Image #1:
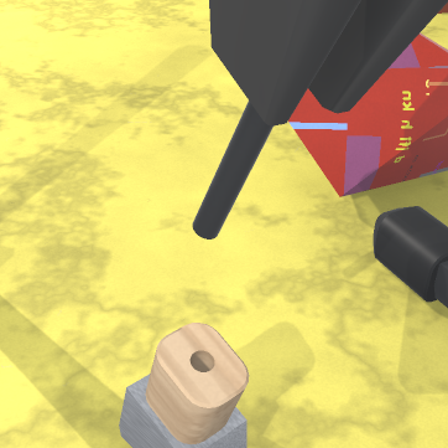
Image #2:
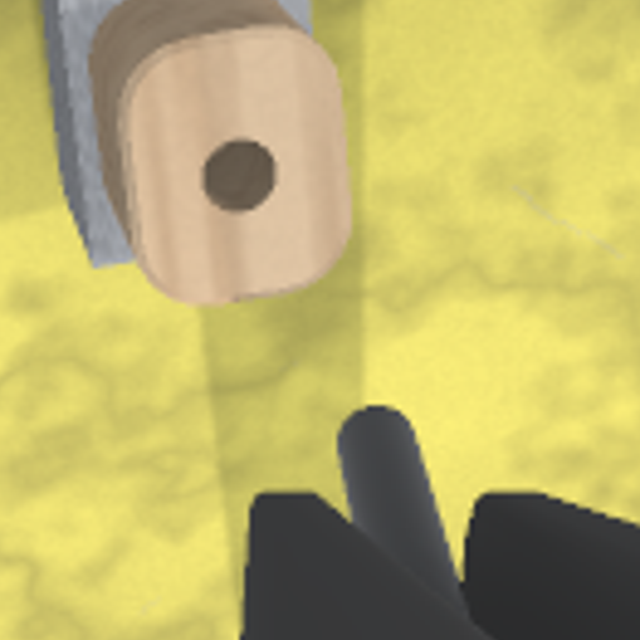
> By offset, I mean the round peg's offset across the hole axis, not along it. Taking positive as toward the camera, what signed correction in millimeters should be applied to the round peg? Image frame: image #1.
+3.2 mm
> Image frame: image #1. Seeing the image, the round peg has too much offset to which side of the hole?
The left
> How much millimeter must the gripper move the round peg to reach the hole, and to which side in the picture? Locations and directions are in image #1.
7.3 mm to the right
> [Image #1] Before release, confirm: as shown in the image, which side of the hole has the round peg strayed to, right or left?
Left
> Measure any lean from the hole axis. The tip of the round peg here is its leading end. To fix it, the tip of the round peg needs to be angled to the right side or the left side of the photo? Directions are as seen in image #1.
It needs to be angled to the right side.
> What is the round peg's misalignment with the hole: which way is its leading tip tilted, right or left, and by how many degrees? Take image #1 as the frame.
Left, 7 degrees
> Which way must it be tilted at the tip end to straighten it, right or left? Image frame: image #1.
right
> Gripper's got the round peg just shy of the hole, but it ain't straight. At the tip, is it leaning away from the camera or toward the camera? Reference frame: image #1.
Toward
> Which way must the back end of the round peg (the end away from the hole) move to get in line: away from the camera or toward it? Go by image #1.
Toward it
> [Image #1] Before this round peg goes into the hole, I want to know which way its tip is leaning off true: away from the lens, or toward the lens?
Toward the lens
